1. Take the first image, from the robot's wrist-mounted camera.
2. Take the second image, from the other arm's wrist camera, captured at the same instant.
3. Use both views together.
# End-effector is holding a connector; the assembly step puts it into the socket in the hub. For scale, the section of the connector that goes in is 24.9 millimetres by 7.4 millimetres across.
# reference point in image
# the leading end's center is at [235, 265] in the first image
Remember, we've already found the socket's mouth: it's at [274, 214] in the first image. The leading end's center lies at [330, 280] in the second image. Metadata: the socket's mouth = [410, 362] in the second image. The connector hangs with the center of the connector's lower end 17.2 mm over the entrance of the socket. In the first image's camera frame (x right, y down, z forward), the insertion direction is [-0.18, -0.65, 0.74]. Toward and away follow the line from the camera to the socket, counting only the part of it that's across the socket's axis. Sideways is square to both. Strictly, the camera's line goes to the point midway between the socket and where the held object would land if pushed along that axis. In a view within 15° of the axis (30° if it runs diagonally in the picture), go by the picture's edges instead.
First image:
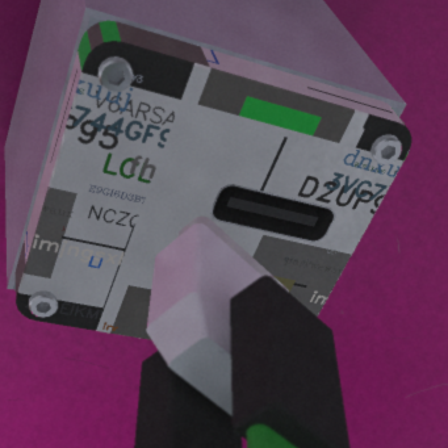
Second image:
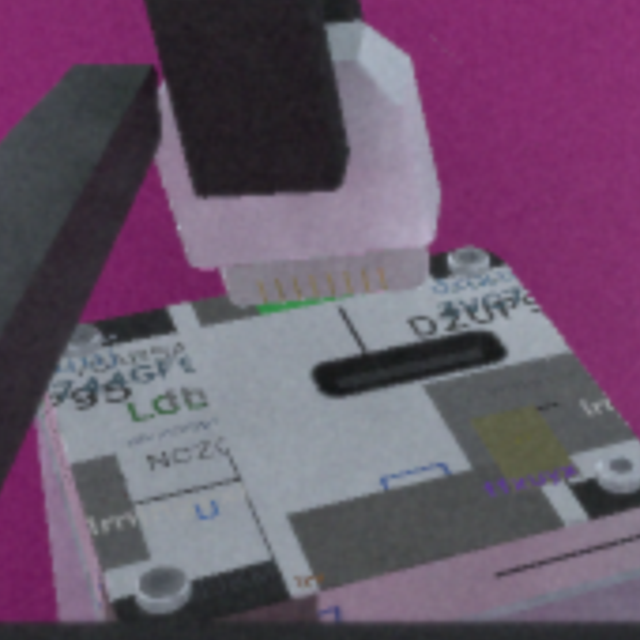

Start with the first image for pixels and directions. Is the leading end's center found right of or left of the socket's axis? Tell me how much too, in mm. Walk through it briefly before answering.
Leading end at [235, 265], socket at [274, 214]
Gap along the axis ≈ 17.2 mm
Pushed straight in, it lands at [217, 215]
Its miss has a component of 53.4 px left
Scale that way ≈ 5.02 px/mm
Offset = 53.4 / 5.02 = 10.6 mm
Answer: 10.6 mm left
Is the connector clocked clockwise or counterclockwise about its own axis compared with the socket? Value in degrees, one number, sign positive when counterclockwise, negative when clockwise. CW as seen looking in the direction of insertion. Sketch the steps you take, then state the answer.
Across its leading end, its midline runs from [220, 277] to [250, 254]
Matched to the socket, that would run from [227, 281] to [242, 250]
So it's rolled about 25° clockwise
Answer: -25
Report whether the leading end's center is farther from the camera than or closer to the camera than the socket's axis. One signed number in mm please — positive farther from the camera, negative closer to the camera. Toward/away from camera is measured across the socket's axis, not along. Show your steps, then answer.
The first image: leading end at [235, 265], socket at [274, 214]
The second image: leading end at [330, 280], socket at [410, 362]
Let g be the gap along the axis, d the offset away from the first image's camera, and s the offset to the right in the first image
s ≈ -10.6 mm
In the first image it looks 5.6 mm out along the axis: 0.59 g + 0.81 d + 0.04 s = 5.6
In the second image it looks 10.3 mm out along the axis: 0.82 g - 0.29 d + 0.49 s = 10.3
Solving: g = 17.1 mm, d = -5.0 mm
Answer: -5.0
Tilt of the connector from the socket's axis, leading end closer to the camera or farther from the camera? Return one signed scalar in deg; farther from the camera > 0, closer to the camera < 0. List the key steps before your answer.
Leading end at [235, 265]
10 mm back along its center line: [235, 298]
If it were straight, that would be at [246, 299]
The difference has a component of 4.5 px closer to the camera
At about 4.35 px/mm, that's 4.5 / 4.35 = 1.0 mm
Its tail end leans asin(1.0 / 10) = 6° that way, so its leading end points farther from the camera
Answer: 6
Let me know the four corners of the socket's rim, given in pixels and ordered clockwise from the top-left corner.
[223, 183], [337, 210], [320, 242], [209, 217]
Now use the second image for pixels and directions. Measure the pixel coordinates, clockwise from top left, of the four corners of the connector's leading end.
[237, 270], [431, 251], [426, 289], [227, 309]
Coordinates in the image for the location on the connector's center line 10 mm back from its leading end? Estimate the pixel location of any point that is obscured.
[312, 215]
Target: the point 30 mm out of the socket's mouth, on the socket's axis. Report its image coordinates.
[408, 162]
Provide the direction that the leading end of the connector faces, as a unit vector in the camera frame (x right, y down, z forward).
[0.14, 0.83, 0.53]
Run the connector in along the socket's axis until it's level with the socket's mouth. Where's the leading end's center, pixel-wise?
[334, 394]
